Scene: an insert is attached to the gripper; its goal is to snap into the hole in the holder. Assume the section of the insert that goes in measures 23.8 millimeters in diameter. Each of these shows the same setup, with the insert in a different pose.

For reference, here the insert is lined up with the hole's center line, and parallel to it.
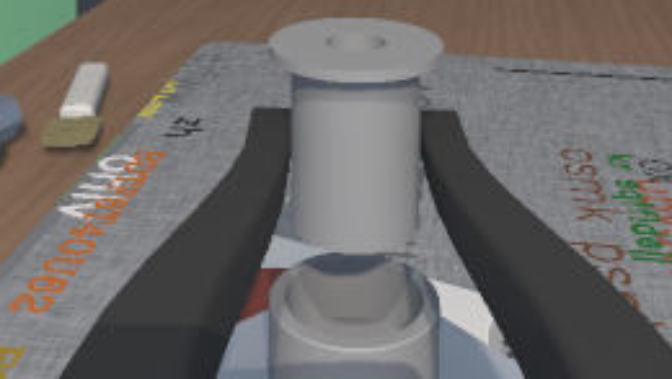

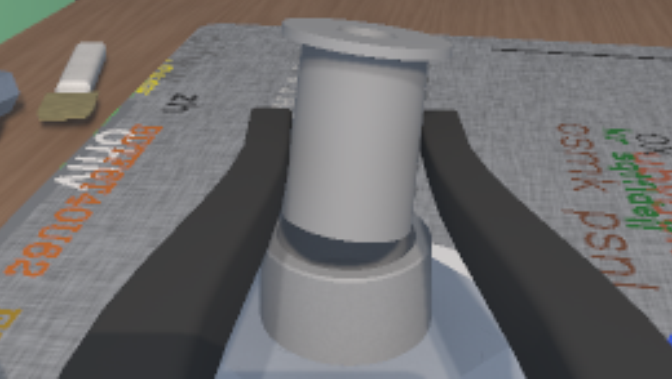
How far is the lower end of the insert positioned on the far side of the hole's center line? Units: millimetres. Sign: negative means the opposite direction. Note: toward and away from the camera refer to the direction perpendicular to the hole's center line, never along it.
-2.5
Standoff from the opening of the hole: 3.9 mm

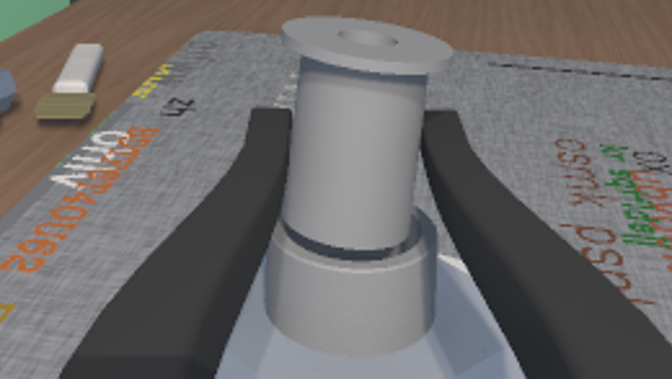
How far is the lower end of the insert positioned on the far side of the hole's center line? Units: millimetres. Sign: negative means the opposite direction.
-1.9
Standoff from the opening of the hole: 1.9 mm

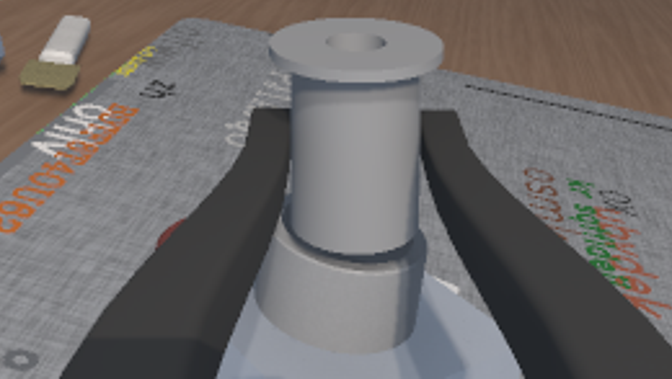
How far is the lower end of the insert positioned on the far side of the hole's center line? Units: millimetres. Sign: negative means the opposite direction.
-7.8
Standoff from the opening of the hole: 5.2 mm

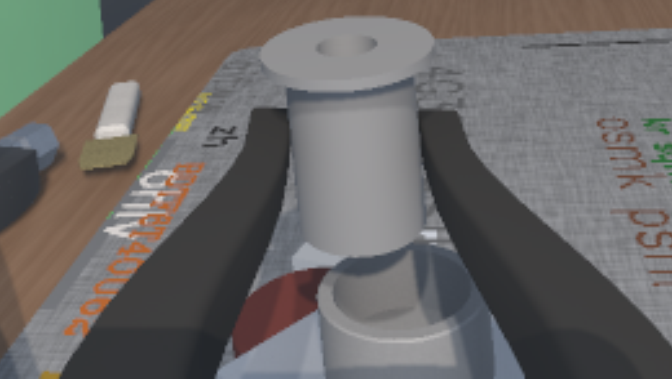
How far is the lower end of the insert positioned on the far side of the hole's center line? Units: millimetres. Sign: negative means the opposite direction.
0.1
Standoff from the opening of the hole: 13.1 mm

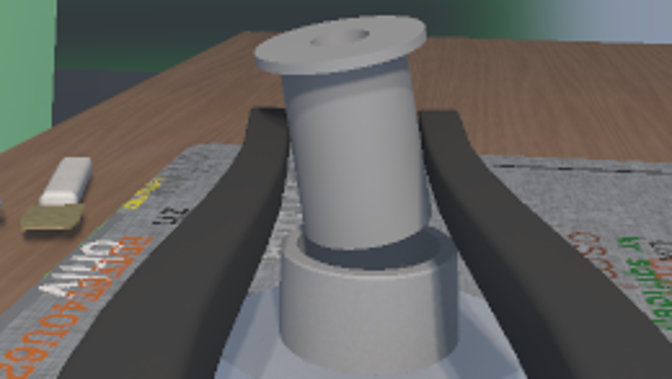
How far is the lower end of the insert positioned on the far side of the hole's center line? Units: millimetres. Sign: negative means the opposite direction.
3.6
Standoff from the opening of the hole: 3.0 mm

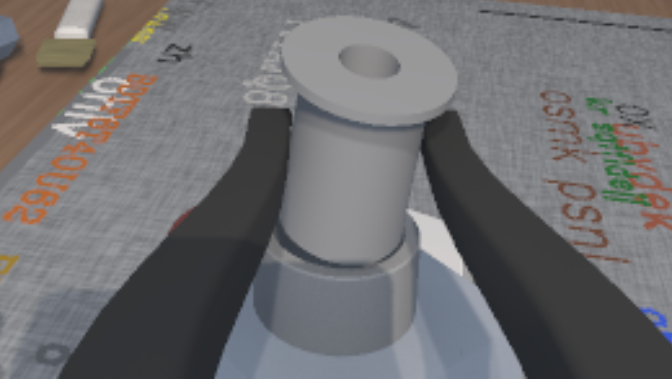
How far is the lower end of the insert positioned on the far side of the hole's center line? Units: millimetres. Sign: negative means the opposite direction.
-3.5
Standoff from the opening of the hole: 4.2 mm

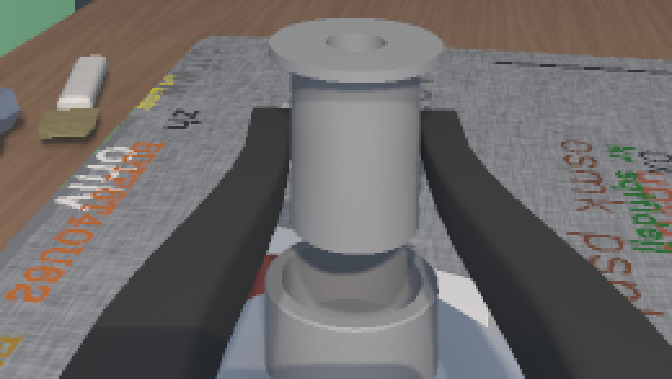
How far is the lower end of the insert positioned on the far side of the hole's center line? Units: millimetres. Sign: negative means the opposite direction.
2.1
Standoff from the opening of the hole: 9.4 mm
